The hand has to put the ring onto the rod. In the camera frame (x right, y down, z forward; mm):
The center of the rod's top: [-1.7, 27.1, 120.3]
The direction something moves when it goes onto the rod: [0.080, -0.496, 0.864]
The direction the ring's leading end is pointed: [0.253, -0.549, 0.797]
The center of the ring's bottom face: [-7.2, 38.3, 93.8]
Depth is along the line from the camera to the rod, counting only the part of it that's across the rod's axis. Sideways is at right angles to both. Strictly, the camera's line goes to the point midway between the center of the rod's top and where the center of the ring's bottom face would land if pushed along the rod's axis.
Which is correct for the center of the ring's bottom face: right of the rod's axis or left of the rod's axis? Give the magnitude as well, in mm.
Left, 3.6 mm
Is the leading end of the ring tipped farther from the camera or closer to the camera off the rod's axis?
Closer
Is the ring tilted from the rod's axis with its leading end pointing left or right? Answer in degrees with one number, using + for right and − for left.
+9
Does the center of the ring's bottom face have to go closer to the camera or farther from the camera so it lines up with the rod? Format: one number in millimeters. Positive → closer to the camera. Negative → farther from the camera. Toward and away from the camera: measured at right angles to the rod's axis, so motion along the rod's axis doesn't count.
-3.1
